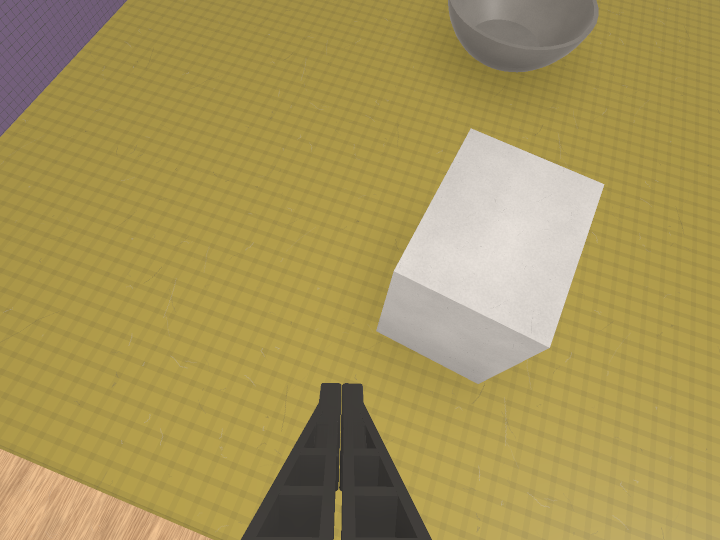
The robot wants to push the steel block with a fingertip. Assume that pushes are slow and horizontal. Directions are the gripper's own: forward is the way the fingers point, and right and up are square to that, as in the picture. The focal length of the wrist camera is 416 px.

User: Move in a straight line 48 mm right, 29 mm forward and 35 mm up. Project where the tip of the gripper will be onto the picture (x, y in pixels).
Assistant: (450, 296)

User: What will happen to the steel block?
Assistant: It slides along with almost no turn.

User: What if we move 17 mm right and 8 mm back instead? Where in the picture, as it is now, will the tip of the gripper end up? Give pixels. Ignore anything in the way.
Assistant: (386, 410)

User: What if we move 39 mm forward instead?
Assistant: (342, 353)

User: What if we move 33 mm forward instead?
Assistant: (341, 359)

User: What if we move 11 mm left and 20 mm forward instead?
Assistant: (317, 373)
